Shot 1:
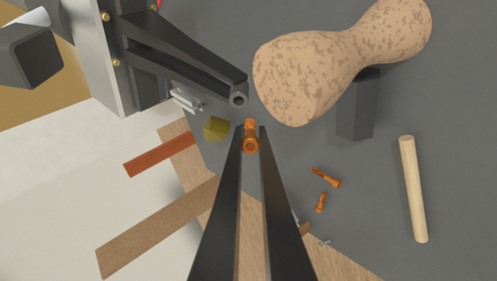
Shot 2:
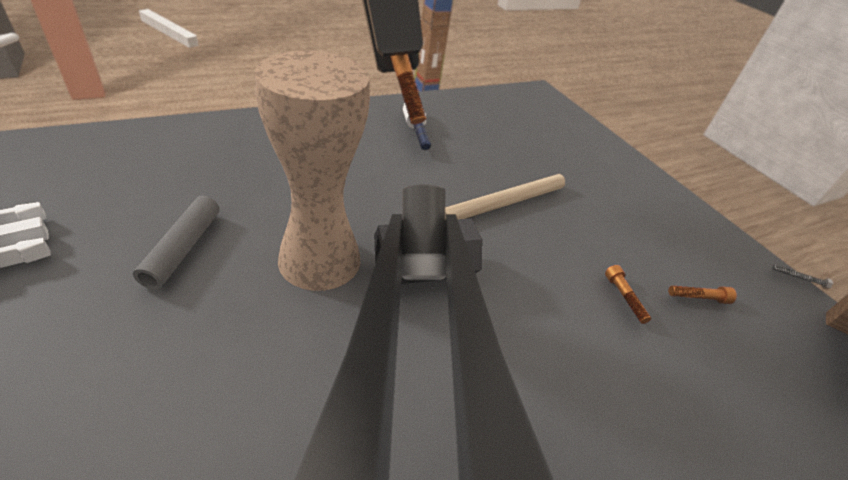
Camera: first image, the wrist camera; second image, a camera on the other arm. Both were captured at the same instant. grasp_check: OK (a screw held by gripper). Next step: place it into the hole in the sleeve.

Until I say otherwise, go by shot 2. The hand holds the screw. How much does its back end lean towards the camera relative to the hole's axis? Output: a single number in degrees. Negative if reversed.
0.7

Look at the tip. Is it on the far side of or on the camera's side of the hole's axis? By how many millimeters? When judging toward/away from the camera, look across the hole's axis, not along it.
far side, 6.9 mm

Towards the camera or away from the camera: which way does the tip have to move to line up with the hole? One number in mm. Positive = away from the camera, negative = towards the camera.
-6.9
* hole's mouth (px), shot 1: [238, 100]
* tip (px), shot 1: [250, 122]
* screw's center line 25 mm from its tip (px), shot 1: [250, 143]
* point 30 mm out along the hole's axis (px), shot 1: [235, 134]
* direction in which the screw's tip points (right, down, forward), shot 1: [0.00, -0.43, 0.91]
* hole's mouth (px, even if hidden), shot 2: [424, 189]
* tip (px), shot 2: [418, 121]
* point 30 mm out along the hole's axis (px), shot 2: [424, 81]
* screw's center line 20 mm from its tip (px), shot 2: [399, 56]
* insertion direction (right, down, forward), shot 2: [0.00, 0.99, -0.11]
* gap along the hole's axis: 21.3 mm
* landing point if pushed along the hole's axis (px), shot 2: [418, 194]
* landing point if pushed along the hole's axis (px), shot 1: [250, 99]

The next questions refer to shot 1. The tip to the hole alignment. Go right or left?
left
